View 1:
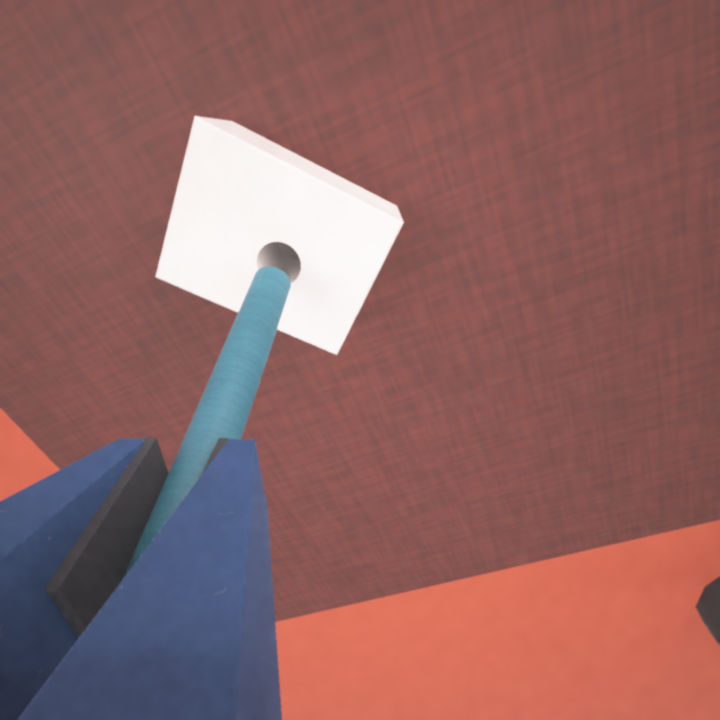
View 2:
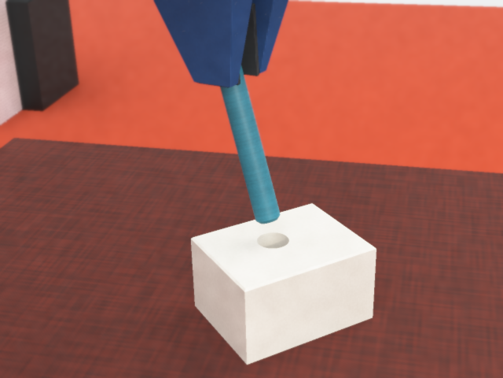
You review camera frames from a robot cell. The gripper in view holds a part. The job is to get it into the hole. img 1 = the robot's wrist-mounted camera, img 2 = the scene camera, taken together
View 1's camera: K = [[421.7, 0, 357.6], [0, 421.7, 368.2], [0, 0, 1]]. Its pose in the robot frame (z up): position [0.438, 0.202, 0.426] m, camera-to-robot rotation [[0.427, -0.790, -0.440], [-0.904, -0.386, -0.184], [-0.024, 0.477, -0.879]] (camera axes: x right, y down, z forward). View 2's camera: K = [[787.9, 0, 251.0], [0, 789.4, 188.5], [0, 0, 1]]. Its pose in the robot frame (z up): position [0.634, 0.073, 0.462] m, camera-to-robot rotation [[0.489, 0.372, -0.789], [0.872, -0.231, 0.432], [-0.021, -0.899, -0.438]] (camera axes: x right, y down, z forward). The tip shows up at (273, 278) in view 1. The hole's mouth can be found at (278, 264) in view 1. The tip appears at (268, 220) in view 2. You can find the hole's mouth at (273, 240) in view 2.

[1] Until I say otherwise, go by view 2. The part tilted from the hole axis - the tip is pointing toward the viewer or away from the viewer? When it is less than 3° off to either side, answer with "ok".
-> toward
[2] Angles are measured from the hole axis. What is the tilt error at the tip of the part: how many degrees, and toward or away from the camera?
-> 15° toward the camera
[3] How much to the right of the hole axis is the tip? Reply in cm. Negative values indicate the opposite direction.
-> -0.15
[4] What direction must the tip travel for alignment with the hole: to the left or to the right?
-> right
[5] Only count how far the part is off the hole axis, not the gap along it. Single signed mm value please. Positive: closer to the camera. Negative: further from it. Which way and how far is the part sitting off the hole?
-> -1.0
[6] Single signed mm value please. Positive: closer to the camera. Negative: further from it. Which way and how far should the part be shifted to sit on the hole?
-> 1.0
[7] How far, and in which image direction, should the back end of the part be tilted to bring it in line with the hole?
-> 14° to the right
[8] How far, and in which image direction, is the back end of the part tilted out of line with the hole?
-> 14° to the left
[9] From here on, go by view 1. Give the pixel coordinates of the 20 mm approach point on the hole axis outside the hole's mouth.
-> (263, 285)
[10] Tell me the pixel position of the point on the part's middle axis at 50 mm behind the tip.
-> (215, 433)
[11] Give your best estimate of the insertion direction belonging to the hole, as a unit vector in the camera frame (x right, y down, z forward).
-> [0.02, -0.48, 0.88]
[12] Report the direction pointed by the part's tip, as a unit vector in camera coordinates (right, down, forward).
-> [0.10, -0.75, 0.66]
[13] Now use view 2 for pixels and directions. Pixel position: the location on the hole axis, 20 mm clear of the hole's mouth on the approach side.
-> (272, 195)
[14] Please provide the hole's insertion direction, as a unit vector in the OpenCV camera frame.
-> [0.02, 0.90, 0.44]
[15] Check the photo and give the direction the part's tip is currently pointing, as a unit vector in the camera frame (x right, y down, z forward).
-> [0.25, 0.95, 0.18]
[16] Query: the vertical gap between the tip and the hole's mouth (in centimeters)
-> 0.83 cm
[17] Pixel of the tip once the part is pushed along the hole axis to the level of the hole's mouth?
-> (269, 239)
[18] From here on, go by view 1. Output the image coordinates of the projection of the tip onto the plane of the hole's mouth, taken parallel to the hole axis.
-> (279, 270)
